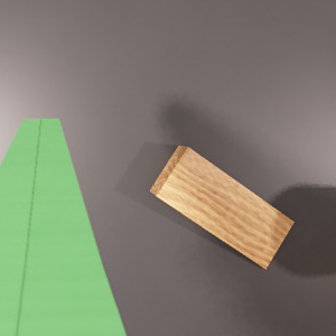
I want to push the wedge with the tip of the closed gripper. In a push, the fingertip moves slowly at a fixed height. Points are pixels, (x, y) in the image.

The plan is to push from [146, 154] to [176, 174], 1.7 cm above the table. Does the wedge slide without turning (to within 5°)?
Yes
